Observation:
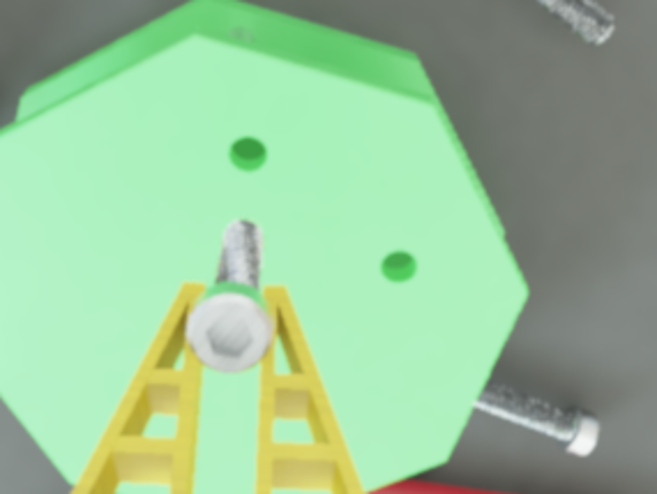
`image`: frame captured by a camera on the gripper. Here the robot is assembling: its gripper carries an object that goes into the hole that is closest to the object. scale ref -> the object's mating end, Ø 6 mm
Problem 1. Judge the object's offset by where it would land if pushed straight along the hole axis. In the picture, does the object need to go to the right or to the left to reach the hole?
It needs to go to the left.

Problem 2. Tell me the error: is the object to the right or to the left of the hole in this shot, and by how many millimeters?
To the right, 0.6 millimeters

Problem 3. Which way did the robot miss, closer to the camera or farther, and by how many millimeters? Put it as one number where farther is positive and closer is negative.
+3.6 mm

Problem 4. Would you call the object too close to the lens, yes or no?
No

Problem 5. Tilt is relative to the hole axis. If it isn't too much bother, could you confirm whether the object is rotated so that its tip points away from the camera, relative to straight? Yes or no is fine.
Yes

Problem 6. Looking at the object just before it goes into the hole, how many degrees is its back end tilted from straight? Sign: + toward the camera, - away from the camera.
+11°

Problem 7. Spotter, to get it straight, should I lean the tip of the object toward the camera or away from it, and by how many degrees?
Toward the camera, 11°
